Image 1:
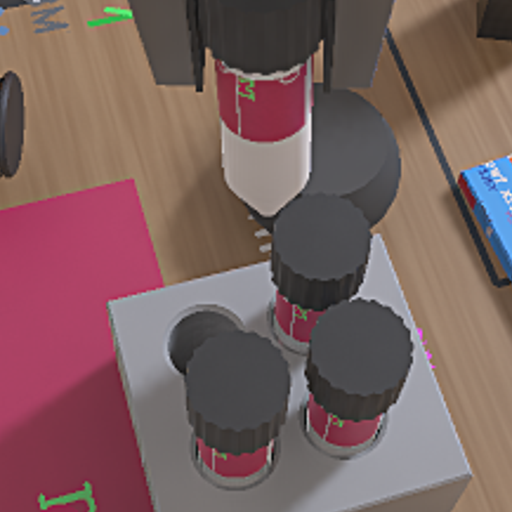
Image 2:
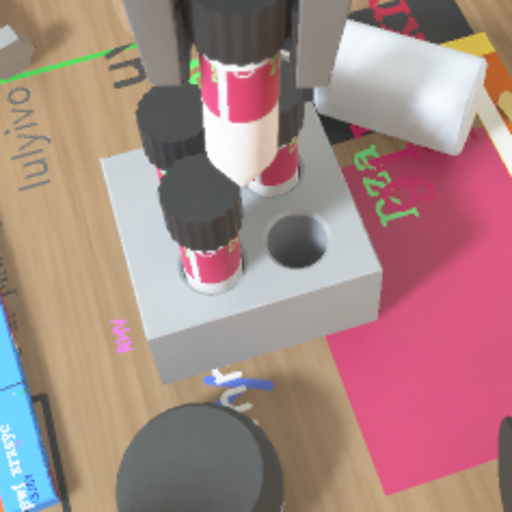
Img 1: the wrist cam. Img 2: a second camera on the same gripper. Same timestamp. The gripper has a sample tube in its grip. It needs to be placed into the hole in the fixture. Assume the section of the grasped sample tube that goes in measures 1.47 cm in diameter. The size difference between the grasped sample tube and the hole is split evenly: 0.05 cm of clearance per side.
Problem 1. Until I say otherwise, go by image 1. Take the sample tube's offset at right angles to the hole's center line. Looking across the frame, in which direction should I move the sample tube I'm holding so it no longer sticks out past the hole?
To the left.
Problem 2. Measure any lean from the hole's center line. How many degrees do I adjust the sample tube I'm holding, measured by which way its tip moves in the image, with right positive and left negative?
-2.8°
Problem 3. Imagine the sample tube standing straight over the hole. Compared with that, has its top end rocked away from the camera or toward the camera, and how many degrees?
Away from the camera, 1.5 degrees.
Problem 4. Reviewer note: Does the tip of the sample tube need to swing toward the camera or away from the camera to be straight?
The tip needs to swing 1.5° away from the camera.
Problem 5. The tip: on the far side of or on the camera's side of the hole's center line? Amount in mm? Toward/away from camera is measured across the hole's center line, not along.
Far side, 9 mm
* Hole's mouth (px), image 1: (205, 343)
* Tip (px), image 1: (267, 207)
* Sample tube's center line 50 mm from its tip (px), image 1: (263, 31)
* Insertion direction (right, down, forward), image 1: [-0.04, 0.51, 0.86]
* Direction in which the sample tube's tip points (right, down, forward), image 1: [0.01, 0.53, 0.85]
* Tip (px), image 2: (242, 178)
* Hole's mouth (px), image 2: (297, 238)
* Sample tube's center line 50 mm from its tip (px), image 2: (239, 31)
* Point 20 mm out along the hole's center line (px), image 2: (295, 198)
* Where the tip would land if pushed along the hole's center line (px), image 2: (253, 269)
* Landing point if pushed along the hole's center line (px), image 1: (260, 306)
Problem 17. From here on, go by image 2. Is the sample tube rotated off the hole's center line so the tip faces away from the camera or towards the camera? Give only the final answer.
Away
